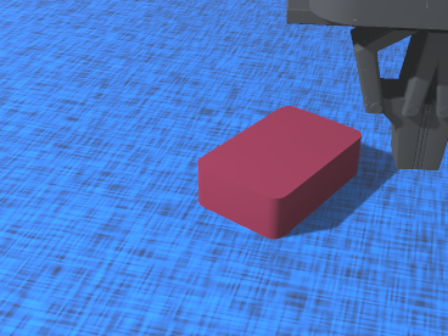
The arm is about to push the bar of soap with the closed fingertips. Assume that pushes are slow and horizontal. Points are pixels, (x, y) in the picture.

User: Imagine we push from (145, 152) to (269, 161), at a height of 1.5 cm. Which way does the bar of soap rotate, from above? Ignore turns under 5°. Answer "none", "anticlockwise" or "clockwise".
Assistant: anticlockwise
